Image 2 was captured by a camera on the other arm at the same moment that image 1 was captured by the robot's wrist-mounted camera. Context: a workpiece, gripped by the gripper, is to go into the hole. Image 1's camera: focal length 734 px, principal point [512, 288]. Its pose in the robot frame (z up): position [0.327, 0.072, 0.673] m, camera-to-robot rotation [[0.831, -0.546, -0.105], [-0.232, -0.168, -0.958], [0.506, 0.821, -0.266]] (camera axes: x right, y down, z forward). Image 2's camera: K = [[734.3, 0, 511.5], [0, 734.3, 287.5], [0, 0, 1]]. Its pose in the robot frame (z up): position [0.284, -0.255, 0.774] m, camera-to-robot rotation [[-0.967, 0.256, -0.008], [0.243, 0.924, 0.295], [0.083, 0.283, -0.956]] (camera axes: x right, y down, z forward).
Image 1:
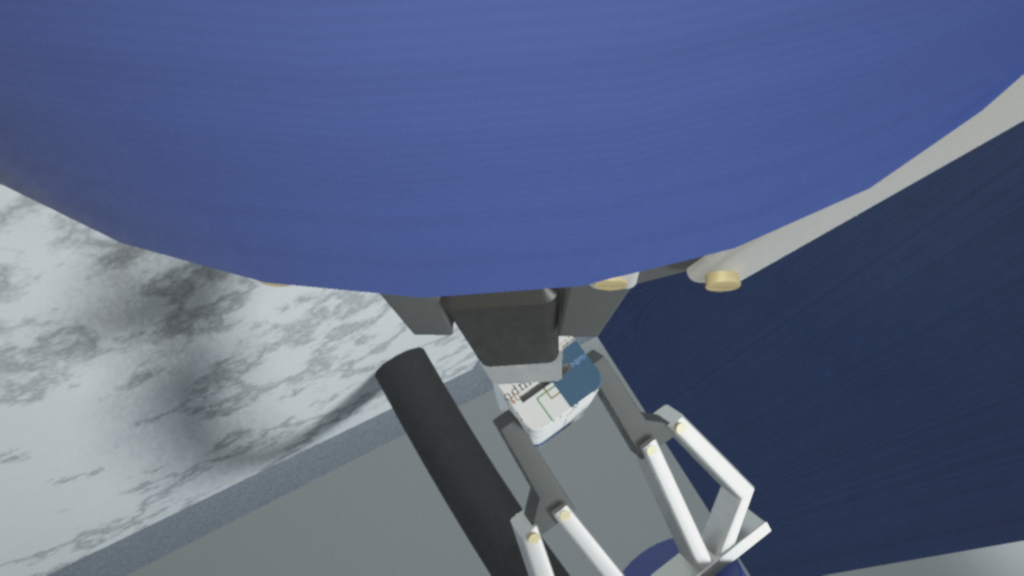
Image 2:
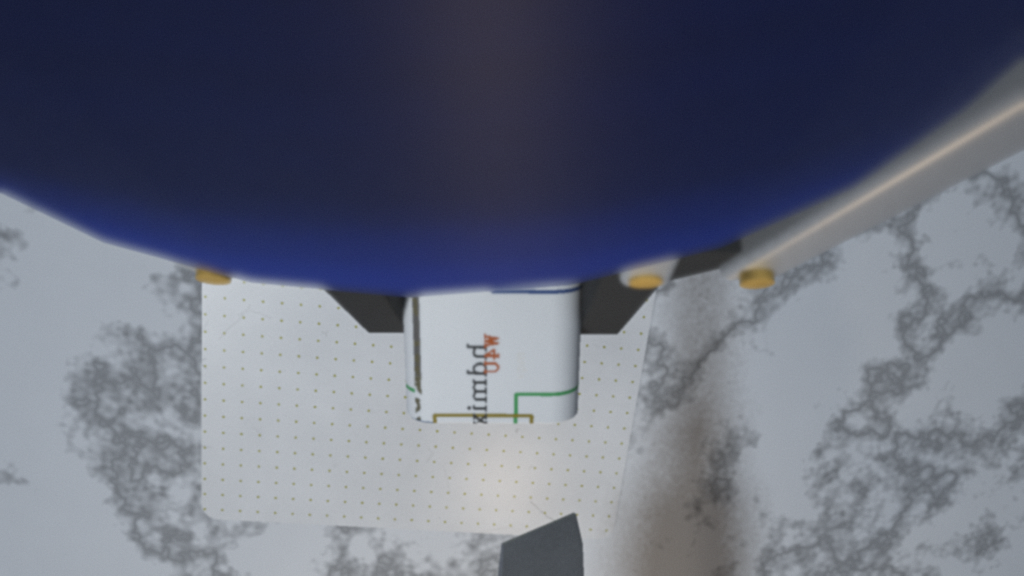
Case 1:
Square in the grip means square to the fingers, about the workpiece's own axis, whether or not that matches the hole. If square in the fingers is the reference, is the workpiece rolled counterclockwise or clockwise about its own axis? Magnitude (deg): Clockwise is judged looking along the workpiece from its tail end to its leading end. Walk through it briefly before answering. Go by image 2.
Across its leading end, its midline runs from [502, 544] to [575, 513]
Square in the fingers, that would run from [504, 545] to [573, 511]
So it's rolled about 4° counterclockwise
Answer: counterclockwise, 4°
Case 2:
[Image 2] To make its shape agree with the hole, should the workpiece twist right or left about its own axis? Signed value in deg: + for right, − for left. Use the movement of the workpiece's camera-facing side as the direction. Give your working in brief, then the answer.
Across its leading end, its midline runs from [502, 544] to [575, 513]
Matched to the hole, that would run from [496, 530] to [583, 526]
So it's rolled about 32° right
Answer: -32
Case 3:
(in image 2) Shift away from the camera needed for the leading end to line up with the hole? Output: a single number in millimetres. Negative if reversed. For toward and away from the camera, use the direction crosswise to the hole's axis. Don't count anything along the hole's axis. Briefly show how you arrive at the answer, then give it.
Leading end at [539, 528], hole at [501, 395]
Gap along the axis ≈ 30.9 mm
Pushed straight in, it lands at [542, 395]
Its miss has a component of 0.1 px closer to the camera
Scale that way ≈ 2.05 px/mm
Offset = 0.1 / 2.05 = 0.0 mm
Answer: 0.0
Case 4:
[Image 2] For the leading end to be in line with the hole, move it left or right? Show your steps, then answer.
Leading end at [539, 528], hole at [501, 395]
Gap along the axis ≈ 30.9 mm
Pushed straight in, it lands at [542, 395]
Its miss has a component of 41.3 px right
Scale that way ≈ 4.91 px/mm
Offset = 41.3 / 4.91 = 8.4 mm
Answer: left
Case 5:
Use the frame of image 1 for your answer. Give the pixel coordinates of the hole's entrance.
[546, 382]
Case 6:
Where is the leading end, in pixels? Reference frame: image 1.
[528, 381]
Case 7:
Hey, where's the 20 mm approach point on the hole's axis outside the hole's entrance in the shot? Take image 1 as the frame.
[547, 372]
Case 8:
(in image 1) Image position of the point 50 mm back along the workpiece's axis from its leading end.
[520, 354]
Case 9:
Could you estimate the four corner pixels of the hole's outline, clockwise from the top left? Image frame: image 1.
[518, 397], [568, 361], [573, 367], [523, 403]
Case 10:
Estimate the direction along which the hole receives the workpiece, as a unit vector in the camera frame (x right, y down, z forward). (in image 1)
[0.01, 0.29, 0.96]
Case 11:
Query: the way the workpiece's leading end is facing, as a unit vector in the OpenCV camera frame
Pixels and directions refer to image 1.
[0.06, 0.26, 0.96]
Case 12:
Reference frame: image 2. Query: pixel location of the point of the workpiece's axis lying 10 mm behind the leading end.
[541, 567]
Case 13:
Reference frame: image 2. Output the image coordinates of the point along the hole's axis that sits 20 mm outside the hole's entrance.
[501, 482]
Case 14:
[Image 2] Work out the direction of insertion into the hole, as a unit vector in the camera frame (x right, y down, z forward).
[0.01, -0.96, -0.28]
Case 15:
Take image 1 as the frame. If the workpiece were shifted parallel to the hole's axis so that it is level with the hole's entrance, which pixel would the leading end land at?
[527, 396]
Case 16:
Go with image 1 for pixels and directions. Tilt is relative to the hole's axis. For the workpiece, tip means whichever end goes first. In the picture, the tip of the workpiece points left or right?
right
